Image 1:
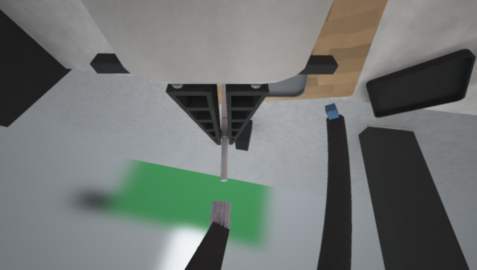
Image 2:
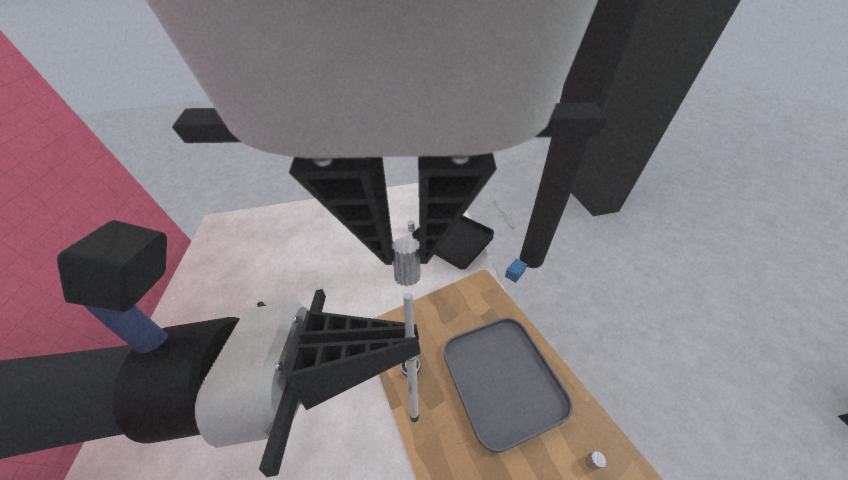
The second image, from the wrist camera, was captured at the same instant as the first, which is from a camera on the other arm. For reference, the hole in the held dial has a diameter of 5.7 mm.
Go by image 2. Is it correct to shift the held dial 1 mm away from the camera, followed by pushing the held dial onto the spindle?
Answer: No. Tilt the held dial's tail end 3.3° away from the camera, pivoting on its leading end. Then make that move, and guide it straight on.
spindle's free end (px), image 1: (223, 180)
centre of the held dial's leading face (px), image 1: (221, 201)
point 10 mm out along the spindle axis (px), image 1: (223, 194)
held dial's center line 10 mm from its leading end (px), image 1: (220, 217)
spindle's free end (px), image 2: (407, 295)
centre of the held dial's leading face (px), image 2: (407, 276)
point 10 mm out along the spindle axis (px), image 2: (407, 282)
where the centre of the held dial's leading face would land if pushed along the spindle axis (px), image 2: (408, 297)
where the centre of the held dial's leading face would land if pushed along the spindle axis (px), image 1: (222, 180)
